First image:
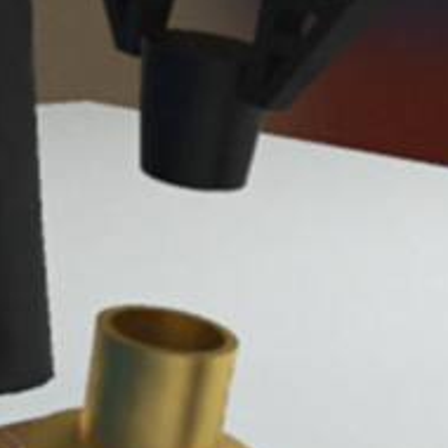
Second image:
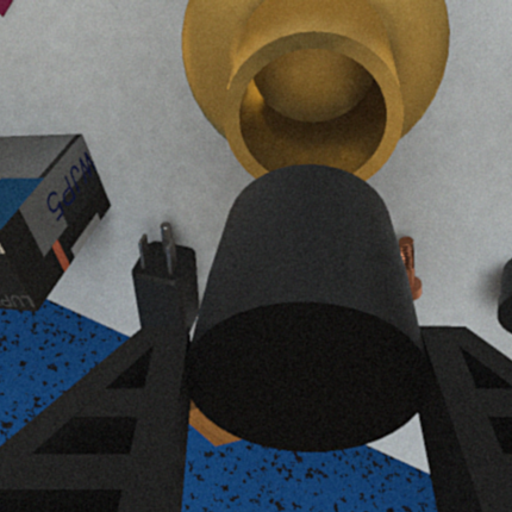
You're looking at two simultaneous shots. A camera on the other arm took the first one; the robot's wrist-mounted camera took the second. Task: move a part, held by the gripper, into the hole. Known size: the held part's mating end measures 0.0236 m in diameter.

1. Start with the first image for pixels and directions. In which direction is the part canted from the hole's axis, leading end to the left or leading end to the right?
right
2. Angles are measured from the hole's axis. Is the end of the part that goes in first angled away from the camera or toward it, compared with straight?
away
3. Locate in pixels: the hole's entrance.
(168, 329)
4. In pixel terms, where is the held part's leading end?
(193, 174)
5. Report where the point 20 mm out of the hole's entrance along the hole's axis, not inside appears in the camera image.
(184, 235)
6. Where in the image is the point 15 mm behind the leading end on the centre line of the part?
(203, 96)
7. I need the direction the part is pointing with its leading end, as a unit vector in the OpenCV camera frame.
[-0.18, 0.85, 0.50]
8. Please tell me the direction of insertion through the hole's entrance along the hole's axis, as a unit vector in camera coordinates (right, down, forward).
[-0.21, 0.88, 0.43]
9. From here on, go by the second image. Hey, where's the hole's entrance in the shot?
(312, 121)
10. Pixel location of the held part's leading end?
(308, 232)
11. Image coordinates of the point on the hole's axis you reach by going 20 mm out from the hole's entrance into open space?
(311, 184)
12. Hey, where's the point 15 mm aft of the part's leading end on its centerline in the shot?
(306, 318)
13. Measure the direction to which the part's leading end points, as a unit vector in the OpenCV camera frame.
[0.07, -0.69, 0.72]
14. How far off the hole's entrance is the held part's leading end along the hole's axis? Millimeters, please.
32 mm
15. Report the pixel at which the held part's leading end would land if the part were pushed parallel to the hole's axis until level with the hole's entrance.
(310, 120)
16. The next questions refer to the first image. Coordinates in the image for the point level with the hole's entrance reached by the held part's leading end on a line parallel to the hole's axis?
(167, 329)
